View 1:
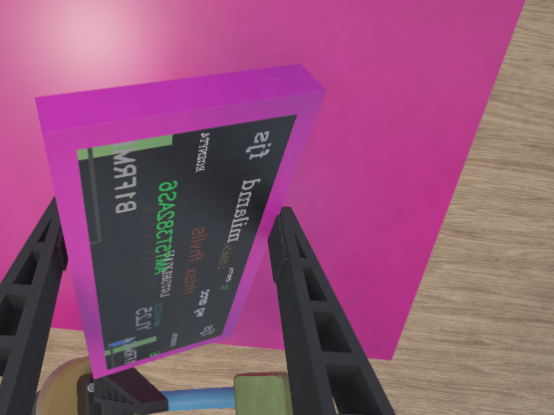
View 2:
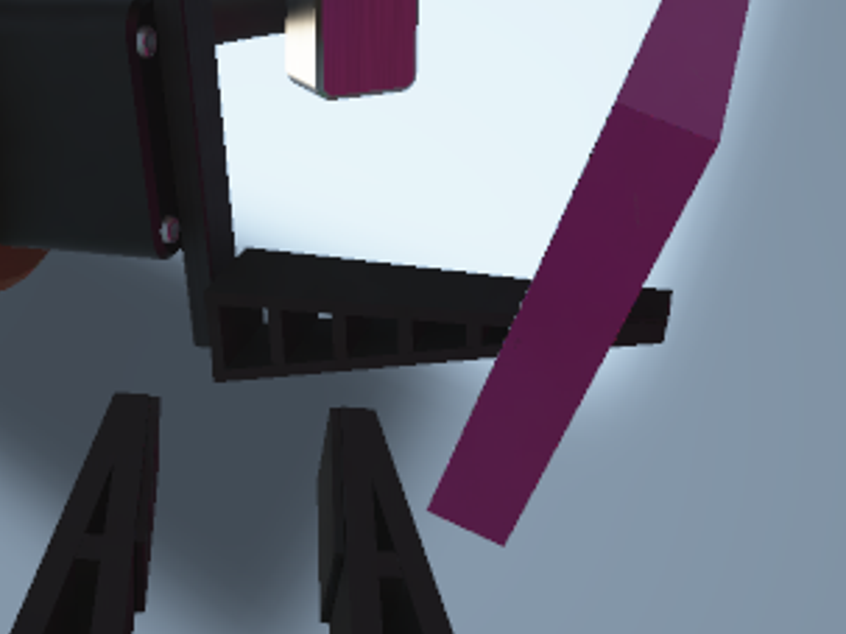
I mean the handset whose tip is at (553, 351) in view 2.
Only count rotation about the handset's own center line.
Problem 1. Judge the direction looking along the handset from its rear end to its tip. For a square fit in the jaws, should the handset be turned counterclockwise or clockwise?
Clockwise
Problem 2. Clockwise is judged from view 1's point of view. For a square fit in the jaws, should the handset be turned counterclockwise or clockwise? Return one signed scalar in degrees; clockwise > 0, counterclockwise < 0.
20
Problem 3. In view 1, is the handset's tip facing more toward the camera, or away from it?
Away
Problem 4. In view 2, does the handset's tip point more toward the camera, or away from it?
Toward
